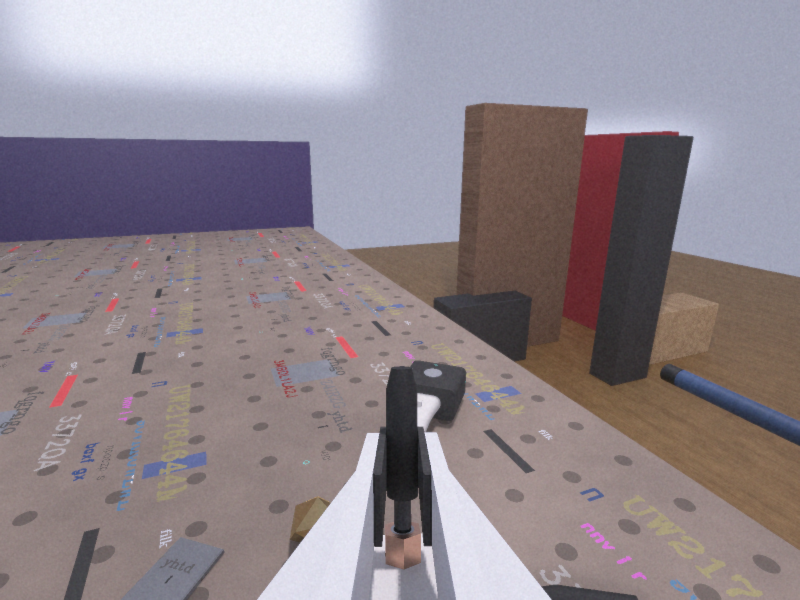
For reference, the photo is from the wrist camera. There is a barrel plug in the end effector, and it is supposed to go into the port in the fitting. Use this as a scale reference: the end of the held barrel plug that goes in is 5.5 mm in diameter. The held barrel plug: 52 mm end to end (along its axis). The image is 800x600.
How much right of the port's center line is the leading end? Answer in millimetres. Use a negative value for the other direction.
0
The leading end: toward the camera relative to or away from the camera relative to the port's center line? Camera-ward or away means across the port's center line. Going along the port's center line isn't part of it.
toward
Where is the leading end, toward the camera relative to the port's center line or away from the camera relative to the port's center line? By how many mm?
1 mm toward
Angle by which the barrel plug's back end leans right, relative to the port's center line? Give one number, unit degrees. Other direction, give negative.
0
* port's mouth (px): (402, 528)
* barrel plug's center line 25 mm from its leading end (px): (402, 451)
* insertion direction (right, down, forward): [0.01, 1.00, 0.02]
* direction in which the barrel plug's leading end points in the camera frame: [0.01, 1.00, 0.02]
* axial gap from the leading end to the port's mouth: 1 mm
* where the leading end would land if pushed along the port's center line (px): (402, 531)
